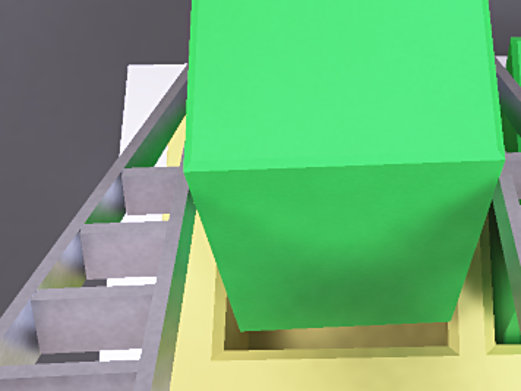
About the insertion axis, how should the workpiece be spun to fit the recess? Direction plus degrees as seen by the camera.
CW 2°
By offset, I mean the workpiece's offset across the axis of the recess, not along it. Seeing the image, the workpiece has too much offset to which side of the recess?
The right
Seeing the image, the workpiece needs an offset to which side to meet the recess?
The left
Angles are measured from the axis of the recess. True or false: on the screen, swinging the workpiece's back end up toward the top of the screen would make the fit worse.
True
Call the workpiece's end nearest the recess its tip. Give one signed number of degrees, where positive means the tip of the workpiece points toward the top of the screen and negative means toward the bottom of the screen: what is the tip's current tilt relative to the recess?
-5
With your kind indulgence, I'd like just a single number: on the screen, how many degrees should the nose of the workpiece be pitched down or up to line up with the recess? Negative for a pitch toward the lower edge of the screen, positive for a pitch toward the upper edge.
+5°
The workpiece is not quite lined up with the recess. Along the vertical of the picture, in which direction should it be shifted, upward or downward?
Downward
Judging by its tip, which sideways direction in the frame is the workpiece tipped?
Left
